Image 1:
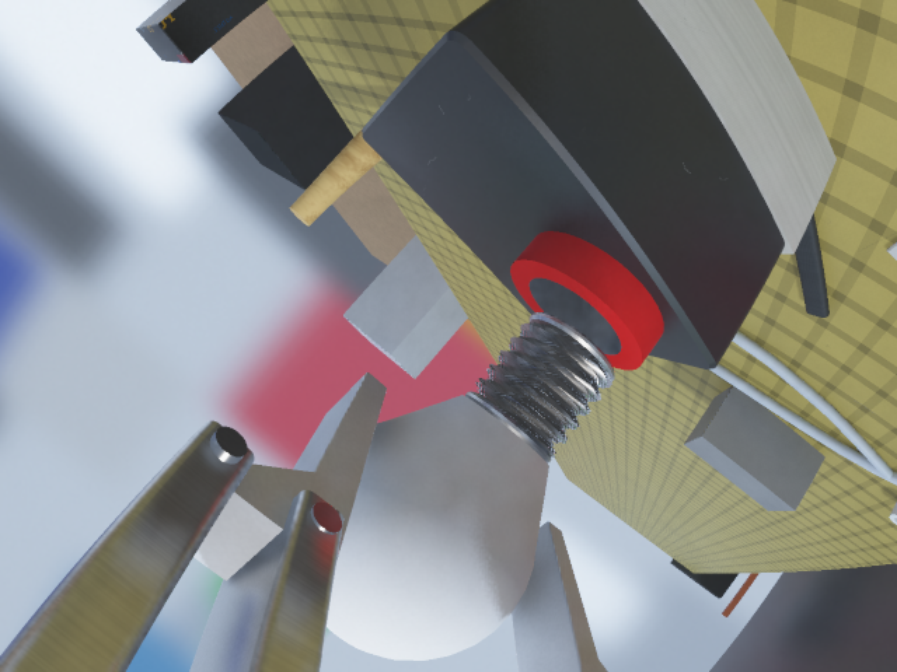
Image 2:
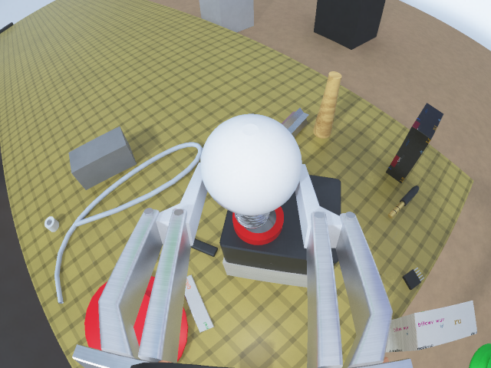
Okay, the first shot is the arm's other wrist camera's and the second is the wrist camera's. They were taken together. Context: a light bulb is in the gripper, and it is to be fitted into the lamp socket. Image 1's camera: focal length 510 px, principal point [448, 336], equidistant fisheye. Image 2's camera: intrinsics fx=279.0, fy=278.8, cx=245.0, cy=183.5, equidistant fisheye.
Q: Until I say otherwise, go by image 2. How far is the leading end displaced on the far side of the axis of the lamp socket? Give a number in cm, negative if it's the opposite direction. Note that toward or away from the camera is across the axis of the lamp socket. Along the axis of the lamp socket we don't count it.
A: 0.02
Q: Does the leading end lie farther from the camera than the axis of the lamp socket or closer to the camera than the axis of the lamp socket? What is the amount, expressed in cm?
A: 0.02 cm farther
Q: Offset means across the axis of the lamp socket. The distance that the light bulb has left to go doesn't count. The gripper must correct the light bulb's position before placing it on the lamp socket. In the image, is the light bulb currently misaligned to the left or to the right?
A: To the left
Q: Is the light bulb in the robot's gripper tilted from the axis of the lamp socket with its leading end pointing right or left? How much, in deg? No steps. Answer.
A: 0°
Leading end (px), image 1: [573, 345]
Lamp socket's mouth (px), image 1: [574, 317]
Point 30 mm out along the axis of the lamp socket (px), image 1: [494, 416]
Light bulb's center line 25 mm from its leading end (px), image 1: [507, 427]
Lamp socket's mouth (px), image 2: [258, 216]
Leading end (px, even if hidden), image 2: [252, 213]
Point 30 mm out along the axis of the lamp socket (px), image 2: [258, 196]
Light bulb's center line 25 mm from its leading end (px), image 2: [251, 196]
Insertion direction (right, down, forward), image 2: [0.03, 0.55, 0.84]
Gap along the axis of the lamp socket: 0.49 cm
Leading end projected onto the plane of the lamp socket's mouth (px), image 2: [252, 216]
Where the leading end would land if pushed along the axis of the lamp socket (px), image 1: [586, 330]
